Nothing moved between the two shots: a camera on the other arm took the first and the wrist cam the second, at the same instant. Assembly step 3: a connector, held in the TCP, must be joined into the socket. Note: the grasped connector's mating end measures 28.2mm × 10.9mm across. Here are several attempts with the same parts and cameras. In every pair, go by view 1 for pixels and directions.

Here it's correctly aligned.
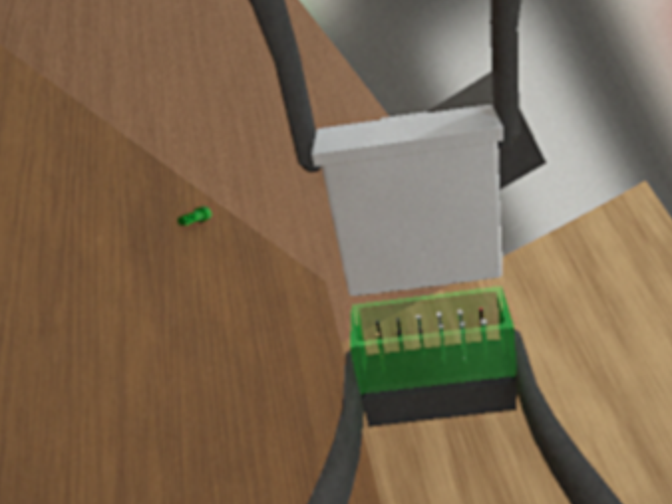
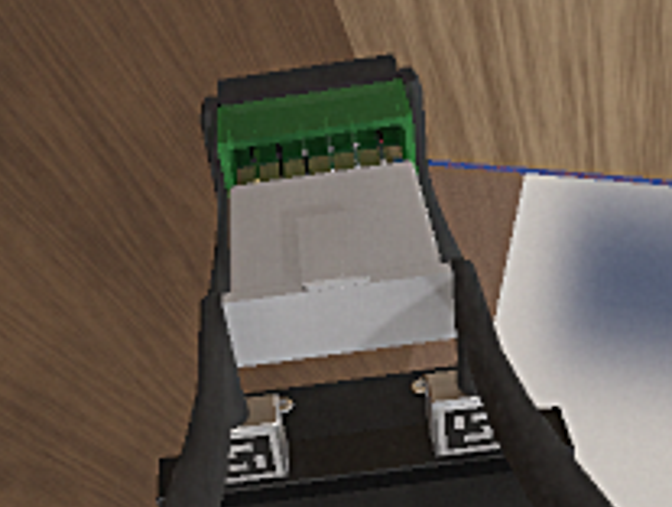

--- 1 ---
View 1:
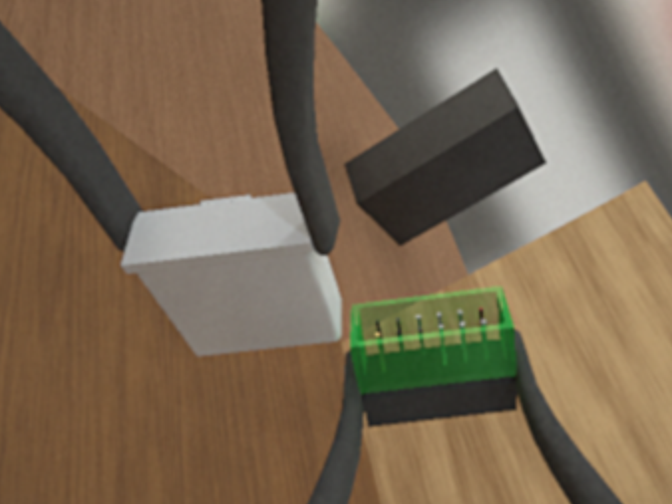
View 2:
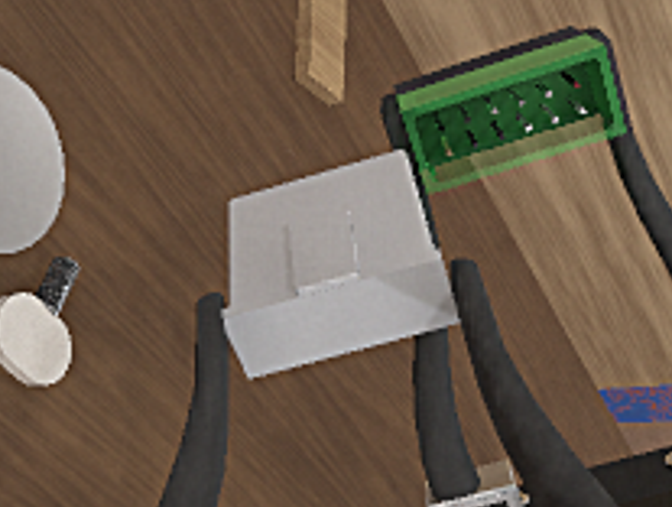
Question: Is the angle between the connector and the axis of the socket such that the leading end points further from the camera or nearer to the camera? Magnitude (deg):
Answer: 18 deg further
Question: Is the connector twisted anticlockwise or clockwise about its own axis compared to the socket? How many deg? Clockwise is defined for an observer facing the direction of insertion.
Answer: 1 deg clockwise
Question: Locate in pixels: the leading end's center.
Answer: (269, 325)
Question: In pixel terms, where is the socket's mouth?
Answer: (428, 315)

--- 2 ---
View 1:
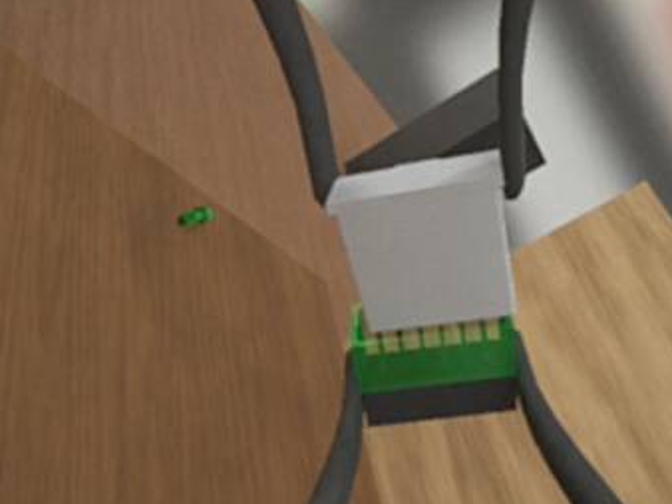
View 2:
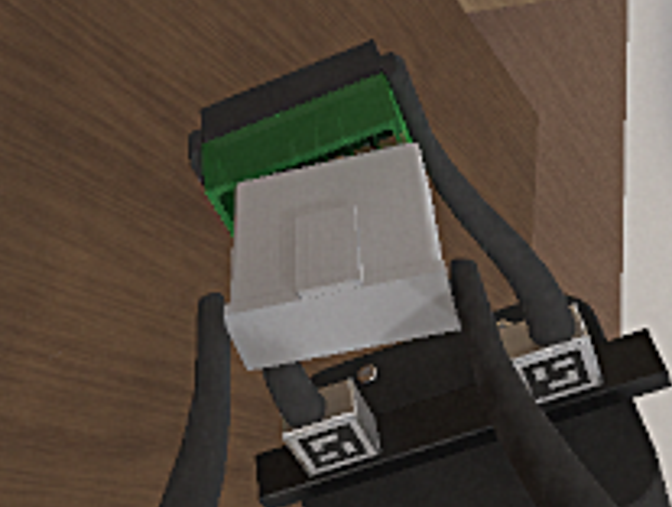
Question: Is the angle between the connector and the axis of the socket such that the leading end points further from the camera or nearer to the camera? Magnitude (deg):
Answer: 2 deg nearer
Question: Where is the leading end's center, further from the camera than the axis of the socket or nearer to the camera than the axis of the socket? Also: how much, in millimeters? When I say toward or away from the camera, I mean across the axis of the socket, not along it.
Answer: 0.1 mm nearer
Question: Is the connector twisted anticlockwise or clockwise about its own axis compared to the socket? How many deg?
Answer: 6 deg clockwise
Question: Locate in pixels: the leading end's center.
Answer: (441, 308)
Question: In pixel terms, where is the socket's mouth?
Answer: (428, 315)

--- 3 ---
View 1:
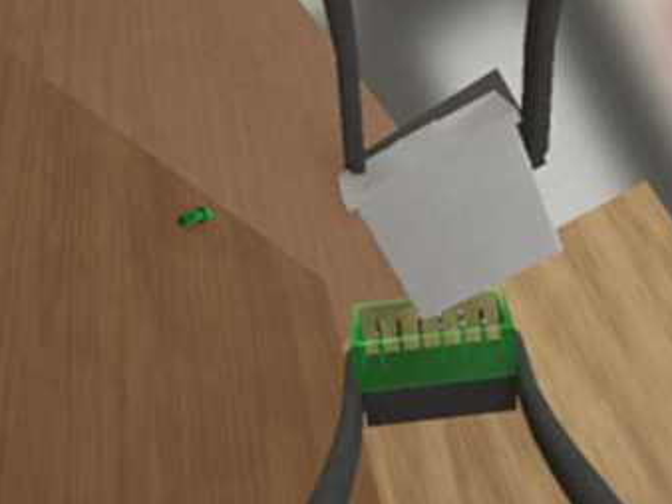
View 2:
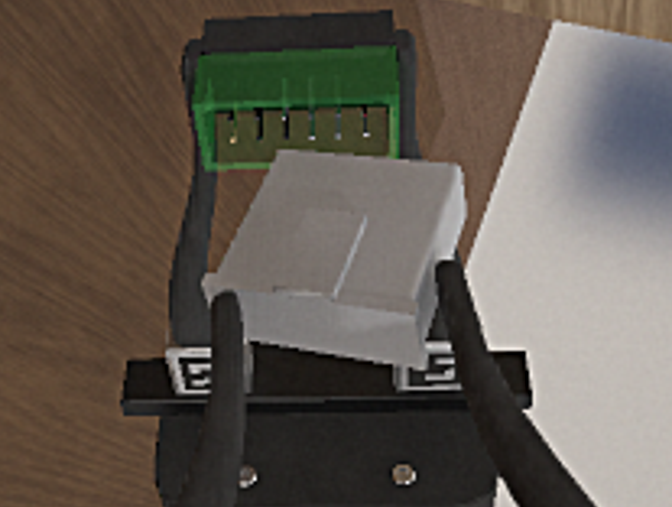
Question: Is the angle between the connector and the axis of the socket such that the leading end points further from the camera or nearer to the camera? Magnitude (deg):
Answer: 3 deg further
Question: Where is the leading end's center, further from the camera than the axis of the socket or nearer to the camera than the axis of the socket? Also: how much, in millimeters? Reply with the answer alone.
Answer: 1.0 mm nearer
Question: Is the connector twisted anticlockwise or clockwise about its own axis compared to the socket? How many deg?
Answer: 8 deg anticlockwise
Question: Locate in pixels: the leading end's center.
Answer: (483, 272)
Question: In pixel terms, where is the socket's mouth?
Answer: (428, 315)

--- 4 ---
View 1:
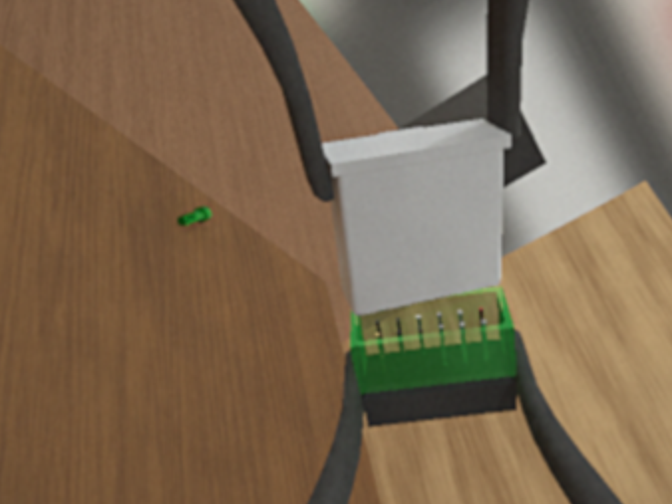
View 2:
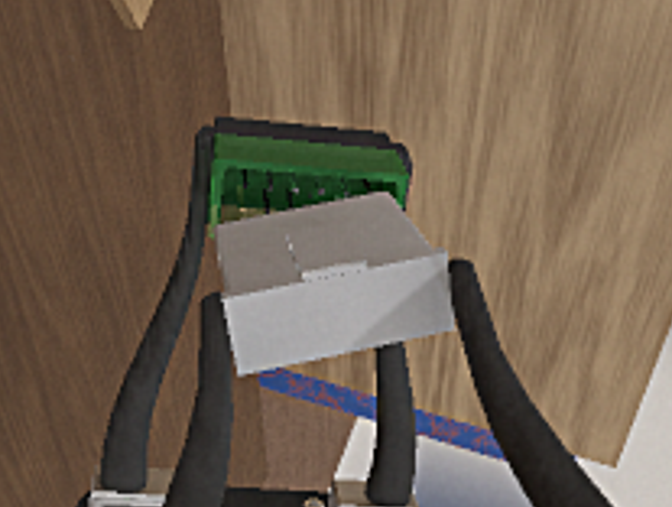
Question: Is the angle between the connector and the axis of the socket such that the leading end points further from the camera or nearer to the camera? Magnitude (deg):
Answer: 4 deg nearer
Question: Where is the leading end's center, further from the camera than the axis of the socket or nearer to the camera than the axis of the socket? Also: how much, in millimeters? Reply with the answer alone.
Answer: 2.1 mm nearer
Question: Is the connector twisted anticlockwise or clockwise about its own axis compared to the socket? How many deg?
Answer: 16 deg anticlockwise
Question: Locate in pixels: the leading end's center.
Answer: (420, 286)
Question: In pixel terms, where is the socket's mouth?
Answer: (428, 315)
